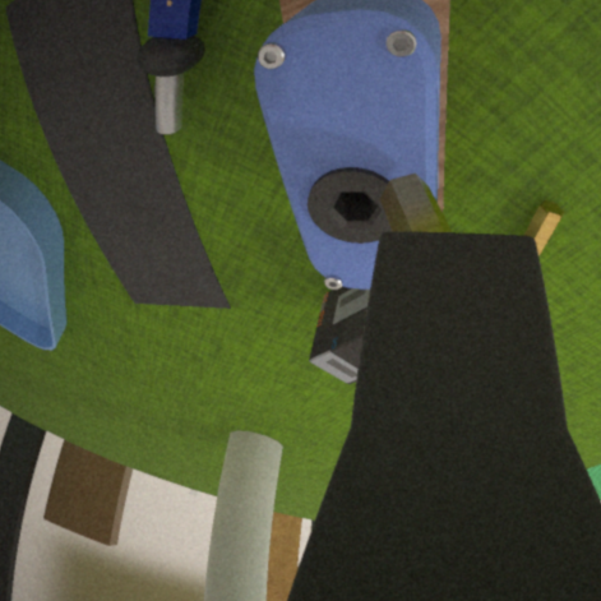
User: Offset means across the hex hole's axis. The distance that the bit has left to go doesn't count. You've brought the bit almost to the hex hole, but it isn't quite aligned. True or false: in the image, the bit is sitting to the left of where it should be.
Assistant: False
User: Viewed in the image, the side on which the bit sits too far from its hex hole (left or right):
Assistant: Right
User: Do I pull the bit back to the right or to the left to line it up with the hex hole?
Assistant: left
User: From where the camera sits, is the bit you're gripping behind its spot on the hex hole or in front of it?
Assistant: In front
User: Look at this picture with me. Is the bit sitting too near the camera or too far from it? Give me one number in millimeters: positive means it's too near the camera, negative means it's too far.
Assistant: +11 mm
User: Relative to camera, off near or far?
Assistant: Near
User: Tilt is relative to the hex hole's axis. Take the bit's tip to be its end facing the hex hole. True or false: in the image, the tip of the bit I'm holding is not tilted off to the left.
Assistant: False
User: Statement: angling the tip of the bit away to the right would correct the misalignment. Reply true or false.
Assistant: true
